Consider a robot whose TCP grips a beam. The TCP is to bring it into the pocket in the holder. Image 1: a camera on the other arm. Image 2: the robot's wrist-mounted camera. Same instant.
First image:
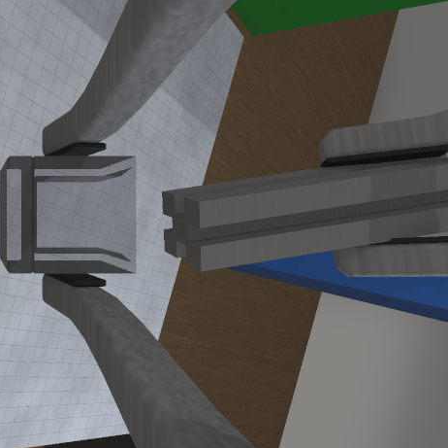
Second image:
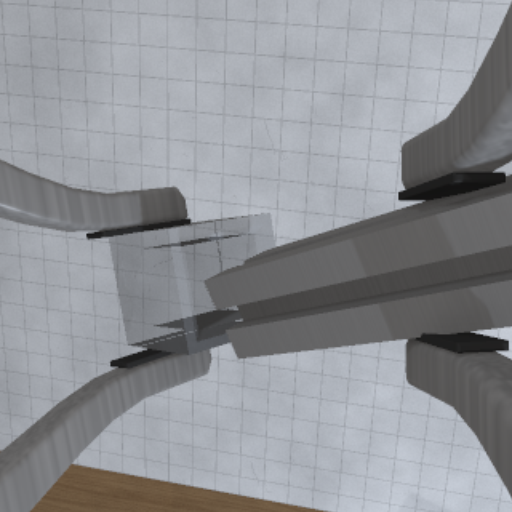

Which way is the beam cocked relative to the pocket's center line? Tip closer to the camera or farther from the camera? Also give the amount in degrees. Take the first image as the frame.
2° closer
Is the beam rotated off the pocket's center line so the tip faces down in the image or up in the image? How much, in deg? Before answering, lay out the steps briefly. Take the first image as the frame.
Tip at [180, 228]
50 mm back along its center line: [389, 196]
If it were straight, that would be at [398, 228]
The difference has a component of 32.7 px up in the image
At about 4.38 px/mm, that's 32.7 / 4.38 = 7.5 mm
Its back end leans asin(7.5 / 50) = 9° that way, so its tip points down in the image
So: 9° down
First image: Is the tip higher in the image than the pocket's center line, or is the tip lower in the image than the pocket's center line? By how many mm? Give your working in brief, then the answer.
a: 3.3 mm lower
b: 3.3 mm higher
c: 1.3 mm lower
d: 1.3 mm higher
Tip at [180, 228], pocket at [115, 214]
Gap along the axis ≈ 12.8 mm
Pushed straight in, it lands at [123, 229]
Its miss has a component of 14.3 px down in the image
Scale that way ≈ 4.36 px/mm
Offset = 14.3 / 4.36 = 3.3 mm
So: a
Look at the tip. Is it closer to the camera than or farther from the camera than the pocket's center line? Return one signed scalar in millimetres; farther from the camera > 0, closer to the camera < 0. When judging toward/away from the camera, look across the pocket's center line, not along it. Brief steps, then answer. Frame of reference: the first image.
The first image: tip at [180, 228], pocket at [115, 214]
The second image: tip at [252, 302], pocket at [231, 280]
Let g be the gap along the axis, d the offset away from the first image's camera, and s the offset downward in the first image
s ≈ 3.3 mm
In the first image it looks 13.7 mm out along the axis: 0.95 g - 0.33 d + 0.01 s = 13.7
In the second image it looks 3.7 mm out along the axis: 0.55 g + 0.82 d + 0.15 s = 3.7
Solving: g = 12.8 mm, d = -4.7 mm
So: -4.7
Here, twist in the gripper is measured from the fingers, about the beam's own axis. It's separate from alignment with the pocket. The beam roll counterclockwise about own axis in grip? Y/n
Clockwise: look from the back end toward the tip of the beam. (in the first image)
Yes
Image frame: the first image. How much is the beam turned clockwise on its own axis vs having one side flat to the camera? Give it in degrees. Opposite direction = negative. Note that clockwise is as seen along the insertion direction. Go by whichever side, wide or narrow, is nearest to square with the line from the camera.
-18
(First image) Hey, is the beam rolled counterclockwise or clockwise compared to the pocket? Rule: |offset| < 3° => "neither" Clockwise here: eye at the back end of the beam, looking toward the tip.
Counterclockwise
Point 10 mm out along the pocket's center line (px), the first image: [158, 214]
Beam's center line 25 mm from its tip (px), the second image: [345, 282]
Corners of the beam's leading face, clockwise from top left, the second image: [203, 280], [265, 250], [296, 322], [238, 359]
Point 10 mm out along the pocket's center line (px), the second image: [261, 280]
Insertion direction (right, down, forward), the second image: [-0.68, 0.01, 0.74]
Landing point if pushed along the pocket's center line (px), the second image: [213, 301]
